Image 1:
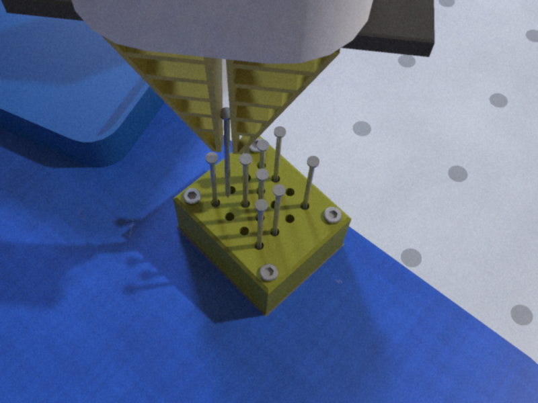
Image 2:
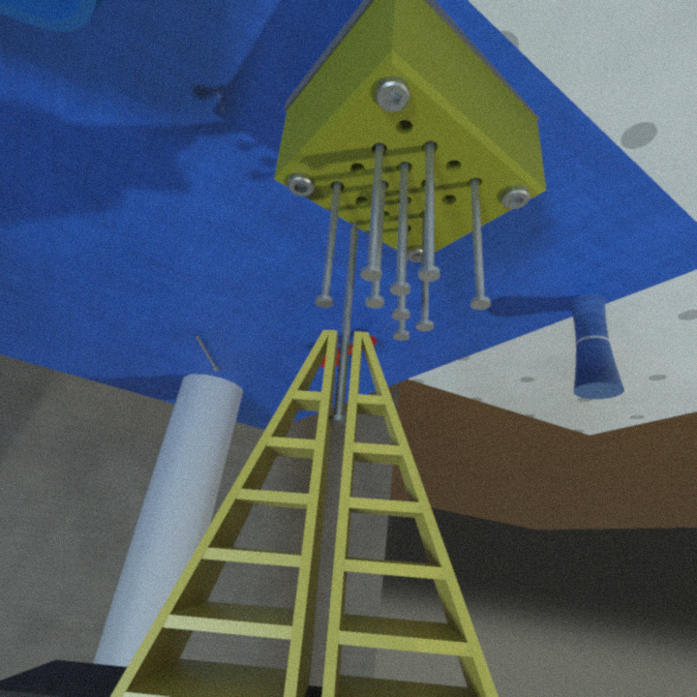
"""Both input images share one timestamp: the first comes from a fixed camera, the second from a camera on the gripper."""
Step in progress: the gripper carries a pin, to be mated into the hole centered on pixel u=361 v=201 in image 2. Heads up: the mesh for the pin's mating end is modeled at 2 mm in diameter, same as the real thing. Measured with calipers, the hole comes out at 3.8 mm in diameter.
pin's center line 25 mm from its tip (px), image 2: [348, 303]
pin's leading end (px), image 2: [355, 221]

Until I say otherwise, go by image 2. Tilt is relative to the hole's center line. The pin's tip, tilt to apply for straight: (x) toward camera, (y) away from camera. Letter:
x

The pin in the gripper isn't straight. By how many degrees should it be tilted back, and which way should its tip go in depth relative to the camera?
3°, tip toward the camera
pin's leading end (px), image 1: [227, 197]

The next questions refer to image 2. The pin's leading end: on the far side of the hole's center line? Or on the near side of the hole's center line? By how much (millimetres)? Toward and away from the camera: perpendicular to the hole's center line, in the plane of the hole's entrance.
3.3 mm to the near side

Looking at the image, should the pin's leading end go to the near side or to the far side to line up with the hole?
far side
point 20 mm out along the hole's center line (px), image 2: [356, 262]
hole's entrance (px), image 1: [229, 216]
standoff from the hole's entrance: 9.5 mm
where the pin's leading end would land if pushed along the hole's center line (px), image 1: [228, 208]

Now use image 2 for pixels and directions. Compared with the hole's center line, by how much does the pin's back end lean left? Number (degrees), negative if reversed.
0
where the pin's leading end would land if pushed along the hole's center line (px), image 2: [357, 192]

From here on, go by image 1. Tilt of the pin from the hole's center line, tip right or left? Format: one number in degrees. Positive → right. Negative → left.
-1

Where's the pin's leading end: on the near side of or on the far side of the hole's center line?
far side

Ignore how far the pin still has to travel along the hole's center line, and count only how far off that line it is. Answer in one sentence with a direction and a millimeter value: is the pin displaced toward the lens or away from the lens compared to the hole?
It is displaced 3.5 mm away from the lens.
